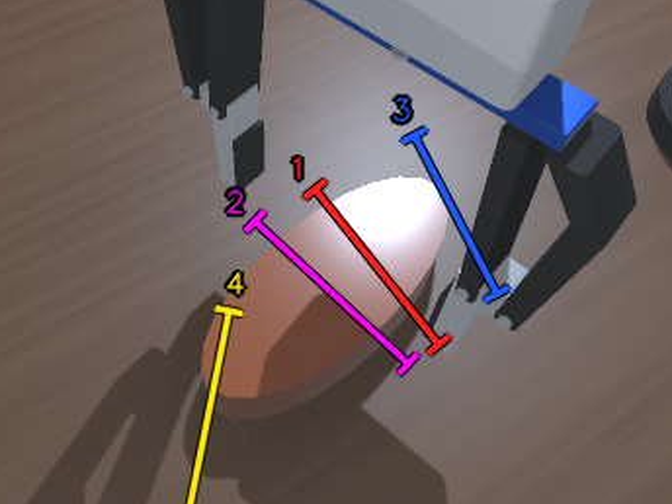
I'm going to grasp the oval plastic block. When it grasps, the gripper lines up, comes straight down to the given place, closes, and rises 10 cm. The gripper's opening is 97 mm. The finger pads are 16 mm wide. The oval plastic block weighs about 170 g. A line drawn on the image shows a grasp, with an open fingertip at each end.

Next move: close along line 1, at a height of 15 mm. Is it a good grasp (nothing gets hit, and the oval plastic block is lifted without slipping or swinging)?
Yes
